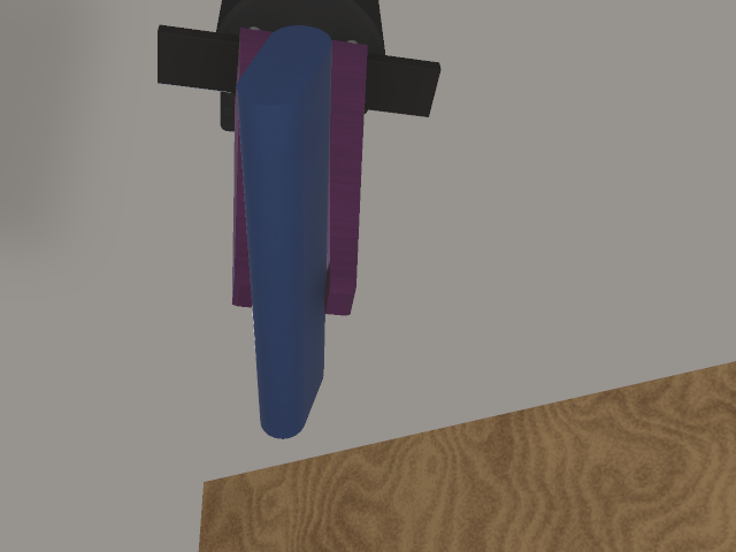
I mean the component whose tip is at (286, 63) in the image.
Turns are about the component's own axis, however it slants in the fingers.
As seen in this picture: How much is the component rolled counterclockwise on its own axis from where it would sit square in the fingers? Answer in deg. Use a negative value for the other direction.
-18
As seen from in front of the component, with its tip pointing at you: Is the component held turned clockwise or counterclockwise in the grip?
clockwise
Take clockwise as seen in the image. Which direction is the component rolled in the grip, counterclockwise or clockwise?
clockwise
